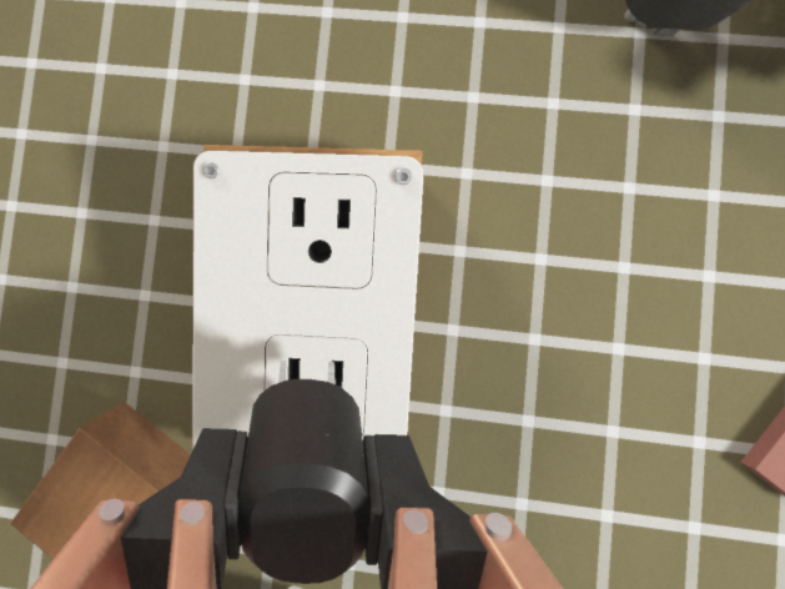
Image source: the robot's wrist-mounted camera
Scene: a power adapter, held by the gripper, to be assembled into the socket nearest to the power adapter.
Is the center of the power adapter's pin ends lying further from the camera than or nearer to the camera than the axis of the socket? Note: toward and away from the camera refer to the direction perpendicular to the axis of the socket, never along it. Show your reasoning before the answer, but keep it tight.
Tip at (306, 384), socket at (314, 389)
Gap along the axis ≈ 12.1 mm
Pushed straight in, it lands at (309, 368)
Its miss has a component of 20.2 px nearer to the camera
Scale that way ≈ 3.21 px/mm
Offset = 20.2 / 3.21 = 6.3 mm
Answer: Nearer
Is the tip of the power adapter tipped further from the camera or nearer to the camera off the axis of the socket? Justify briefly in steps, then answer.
Tip at (306, 384)
30 mm back along its center line: (304, 475)
If it were straight, that would be at (297, 441)
The difference has a component of 36.2 px further from the camera
At about 4.21 px/mm, that's 36.2 / 4.21 = 8.6 mm
Its back end leans asin(8.6 / 30) = 17° that way, so its tip points nearer to the camera
Answer: Nearer
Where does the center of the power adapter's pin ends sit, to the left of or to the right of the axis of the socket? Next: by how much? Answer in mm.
2.5 mm left
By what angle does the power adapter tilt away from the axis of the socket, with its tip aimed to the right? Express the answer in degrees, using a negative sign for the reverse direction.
-5
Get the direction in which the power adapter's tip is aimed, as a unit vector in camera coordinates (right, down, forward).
[0.03, -0.43, 0.90]
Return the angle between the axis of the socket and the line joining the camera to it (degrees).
24
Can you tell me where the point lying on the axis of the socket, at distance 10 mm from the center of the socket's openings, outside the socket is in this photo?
(312, 404)
